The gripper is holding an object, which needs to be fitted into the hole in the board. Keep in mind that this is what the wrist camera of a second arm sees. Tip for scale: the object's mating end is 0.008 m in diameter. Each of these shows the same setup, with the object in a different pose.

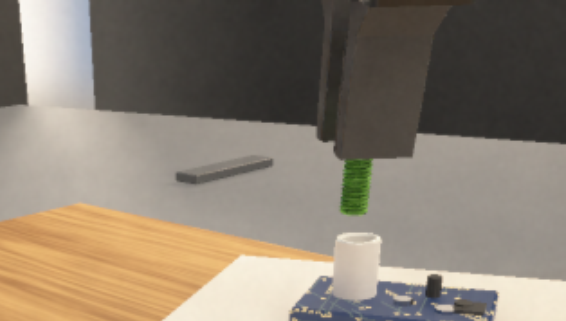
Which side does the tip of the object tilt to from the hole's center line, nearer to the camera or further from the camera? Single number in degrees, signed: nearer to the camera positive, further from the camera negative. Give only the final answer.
-4
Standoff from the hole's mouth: 7.5 mm

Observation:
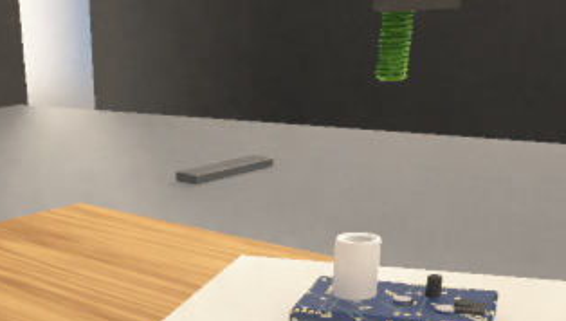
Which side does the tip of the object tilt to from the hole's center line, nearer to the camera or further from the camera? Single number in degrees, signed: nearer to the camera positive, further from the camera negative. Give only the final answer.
-7
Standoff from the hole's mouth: 43.0 mm

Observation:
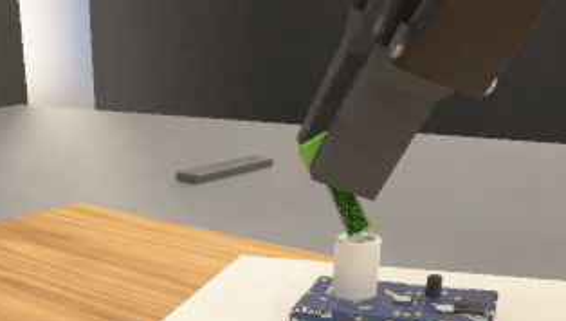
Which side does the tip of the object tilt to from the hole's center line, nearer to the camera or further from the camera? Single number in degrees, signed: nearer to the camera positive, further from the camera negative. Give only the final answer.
10
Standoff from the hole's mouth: 1.9 mm

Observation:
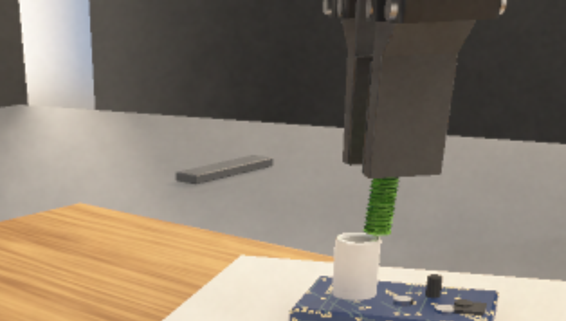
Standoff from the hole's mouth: 1.4 mm

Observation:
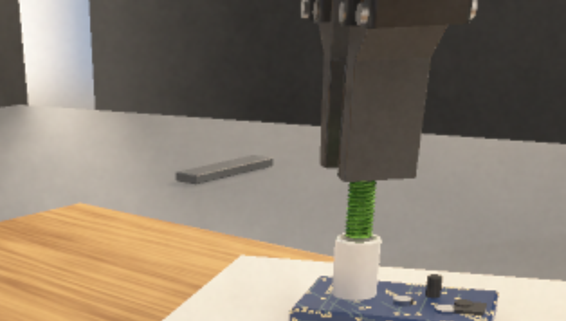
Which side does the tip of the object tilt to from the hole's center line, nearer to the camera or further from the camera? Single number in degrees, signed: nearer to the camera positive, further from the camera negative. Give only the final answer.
0
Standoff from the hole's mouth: 0.6 mm

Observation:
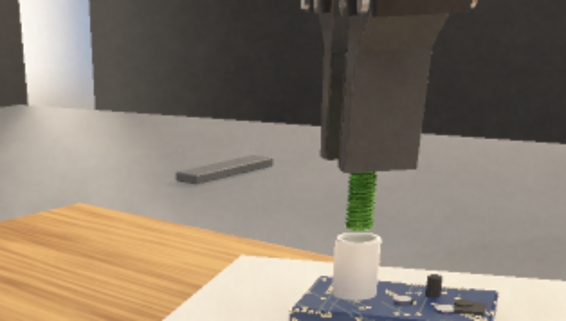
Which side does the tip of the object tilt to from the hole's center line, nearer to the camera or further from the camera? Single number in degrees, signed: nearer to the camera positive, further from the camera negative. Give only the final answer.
0
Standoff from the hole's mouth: 2.9 mm
